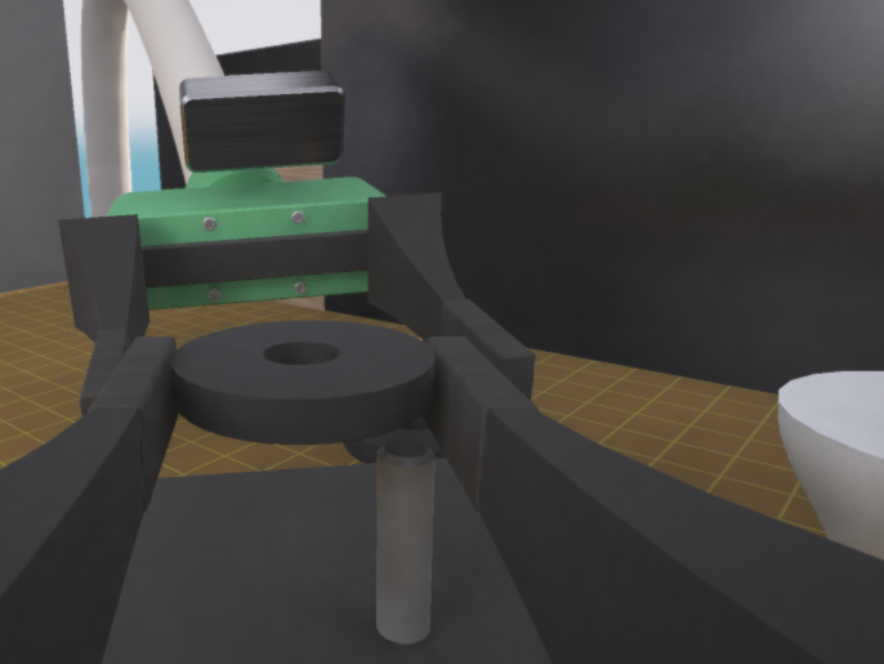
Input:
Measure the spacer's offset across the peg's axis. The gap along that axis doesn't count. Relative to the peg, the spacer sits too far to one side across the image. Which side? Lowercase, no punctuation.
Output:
left
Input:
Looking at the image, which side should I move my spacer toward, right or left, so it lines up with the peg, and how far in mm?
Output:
Right, 19.8 mm
